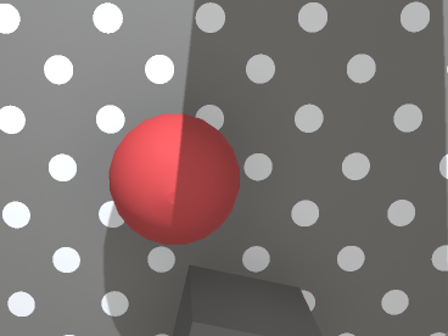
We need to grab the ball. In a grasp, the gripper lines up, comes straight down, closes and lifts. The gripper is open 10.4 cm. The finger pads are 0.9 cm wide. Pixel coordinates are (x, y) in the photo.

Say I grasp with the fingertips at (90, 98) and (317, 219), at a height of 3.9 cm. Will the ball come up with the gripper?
No
